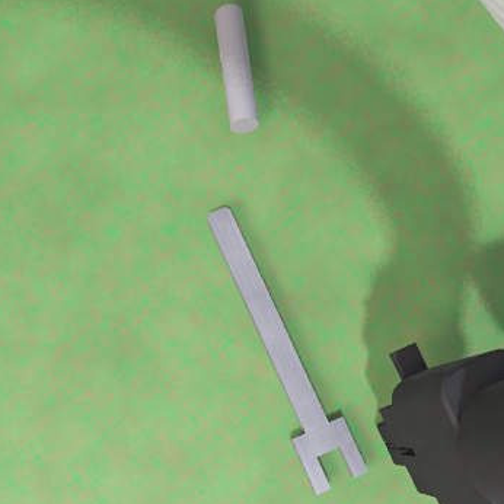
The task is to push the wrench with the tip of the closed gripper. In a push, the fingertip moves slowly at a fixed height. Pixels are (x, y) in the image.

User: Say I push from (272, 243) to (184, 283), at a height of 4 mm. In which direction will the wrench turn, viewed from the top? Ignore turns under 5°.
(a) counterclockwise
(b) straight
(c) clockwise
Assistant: a
